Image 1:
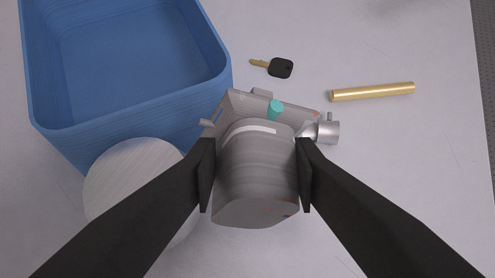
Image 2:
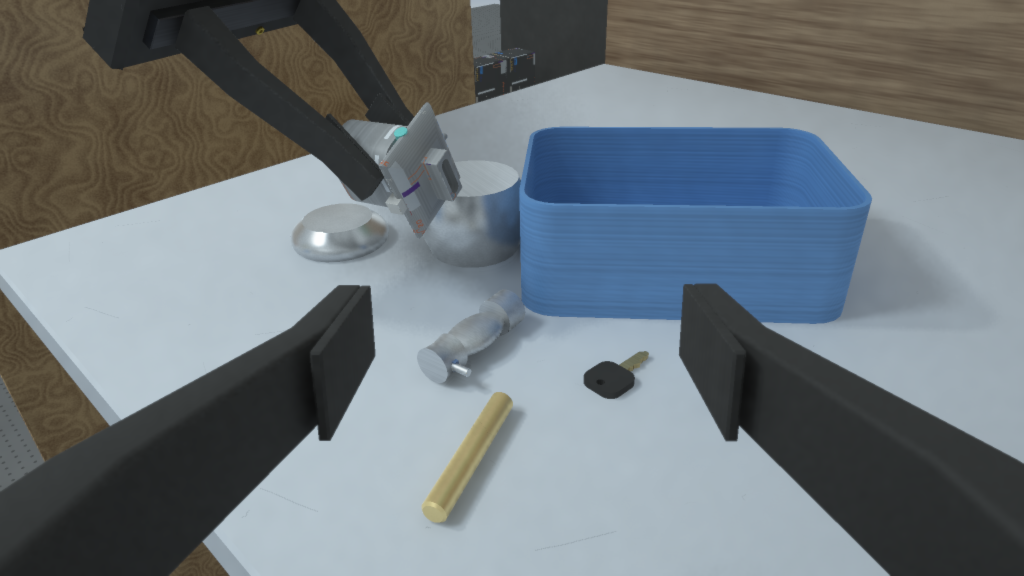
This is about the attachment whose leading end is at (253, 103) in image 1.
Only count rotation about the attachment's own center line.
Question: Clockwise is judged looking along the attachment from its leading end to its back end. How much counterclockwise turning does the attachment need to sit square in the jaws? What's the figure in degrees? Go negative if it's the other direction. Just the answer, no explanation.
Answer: -24
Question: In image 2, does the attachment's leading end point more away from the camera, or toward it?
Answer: Toward
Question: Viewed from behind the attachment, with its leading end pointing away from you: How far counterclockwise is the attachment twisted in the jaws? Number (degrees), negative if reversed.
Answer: -24
